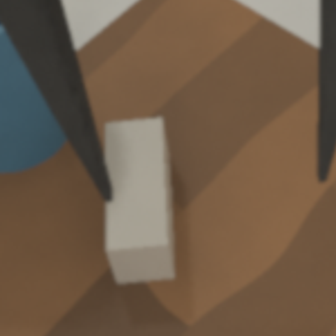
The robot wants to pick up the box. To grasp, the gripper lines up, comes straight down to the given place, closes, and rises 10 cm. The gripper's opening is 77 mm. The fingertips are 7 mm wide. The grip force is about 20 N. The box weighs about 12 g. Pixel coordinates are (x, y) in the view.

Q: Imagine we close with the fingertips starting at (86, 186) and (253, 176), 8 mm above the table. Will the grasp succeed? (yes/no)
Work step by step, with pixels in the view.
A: Way in: clear.
The fingers overlap it by 20 mm from their tips.
Width at the pads: 26 mm
Once gripped, the pads press on it about 10° from head-on.
Weight: about 12 g
Center of mass: (139, 199), 13 mm horizontally from the middle of where it's gripped
The pads can hold that.
Answer: yes
